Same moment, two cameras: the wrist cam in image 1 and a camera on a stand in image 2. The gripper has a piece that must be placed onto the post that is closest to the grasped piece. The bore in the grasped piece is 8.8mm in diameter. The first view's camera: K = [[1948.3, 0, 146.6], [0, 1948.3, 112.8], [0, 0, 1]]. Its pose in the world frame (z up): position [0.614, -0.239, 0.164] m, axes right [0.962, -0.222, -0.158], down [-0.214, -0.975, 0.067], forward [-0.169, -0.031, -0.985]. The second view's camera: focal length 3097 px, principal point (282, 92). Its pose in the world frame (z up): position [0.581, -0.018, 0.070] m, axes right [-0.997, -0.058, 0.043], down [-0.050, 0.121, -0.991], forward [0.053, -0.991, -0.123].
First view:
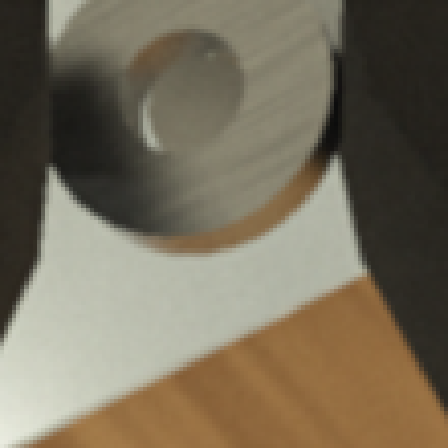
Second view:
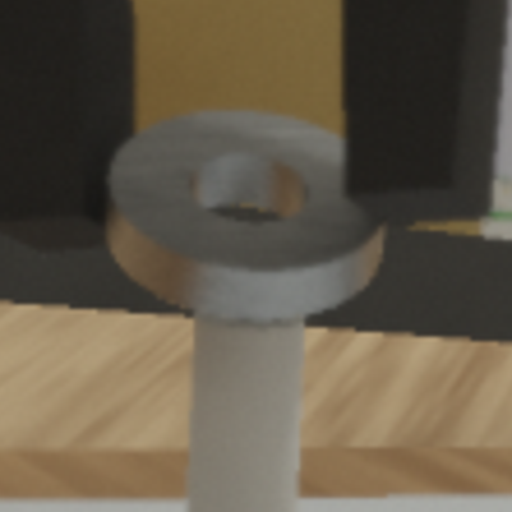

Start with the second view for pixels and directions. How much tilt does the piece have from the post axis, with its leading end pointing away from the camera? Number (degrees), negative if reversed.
26
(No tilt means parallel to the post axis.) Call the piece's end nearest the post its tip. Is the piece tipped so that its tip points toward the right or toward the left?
Its tip points toward the left.
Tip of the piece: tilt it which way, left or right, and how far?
4° to the right
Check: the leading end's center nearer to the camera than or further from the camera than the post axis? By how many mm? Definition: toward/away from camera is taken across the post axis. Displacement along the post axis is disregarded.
Nearer, 0.1 mm
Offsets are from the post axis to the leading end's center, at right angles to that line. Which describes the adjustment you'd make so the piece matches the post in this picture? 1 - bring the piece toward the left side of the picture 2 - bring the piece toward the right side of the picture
2
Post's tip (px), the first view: (203, 111)
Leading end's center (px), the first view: (202, 112)
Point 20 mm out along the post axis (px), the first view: (162, 132)
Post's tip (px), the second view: (249, 317)
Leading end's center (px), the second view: (243, 238)
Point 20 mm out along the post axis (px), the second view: (261, 50)
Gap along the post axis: 6.0 mm
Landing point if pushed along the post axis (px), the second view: (240, 317)
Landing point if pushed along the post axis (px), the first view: (213, 107)
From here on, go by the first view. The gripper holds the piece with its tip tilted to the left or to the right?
The tip is tilted to the right.
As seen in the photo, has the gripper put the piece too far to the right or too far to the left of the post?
It has put it too far to the right.
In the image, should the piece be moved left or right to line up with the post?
Left
